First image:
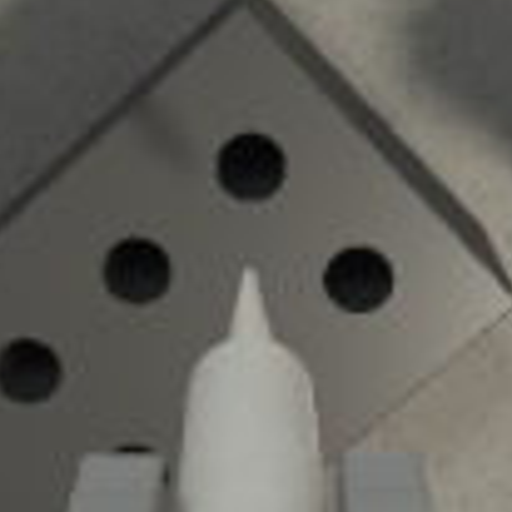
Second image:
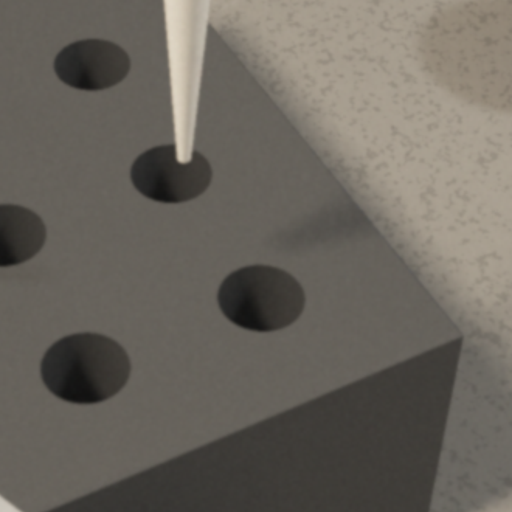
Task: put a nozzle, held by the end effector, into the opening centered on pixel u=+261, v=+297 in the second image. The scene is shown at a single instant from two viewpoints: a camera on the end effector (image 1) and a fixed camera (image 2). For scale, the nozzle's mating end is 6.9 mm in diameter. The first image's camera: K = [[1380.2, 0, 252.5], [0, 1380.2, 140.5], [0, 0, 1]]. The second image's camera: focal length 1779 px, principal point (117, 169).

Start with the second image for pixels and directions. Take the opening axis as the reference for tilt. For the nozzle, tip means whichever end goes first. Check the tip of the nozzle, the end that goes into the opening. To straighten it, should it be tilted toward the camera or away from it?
Toward the camera

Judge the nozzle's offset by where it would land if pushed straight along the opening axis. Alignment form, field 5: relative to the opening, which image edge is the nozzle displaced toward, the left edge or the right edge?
Left edge

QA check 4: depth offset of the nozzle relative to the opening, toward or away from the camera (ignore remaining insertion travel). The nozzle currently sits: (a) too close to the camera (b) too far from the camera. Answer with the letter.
b

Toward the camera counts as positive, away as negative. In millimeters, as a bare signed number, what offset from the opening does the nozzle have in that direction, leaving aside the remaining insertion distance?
-1.7
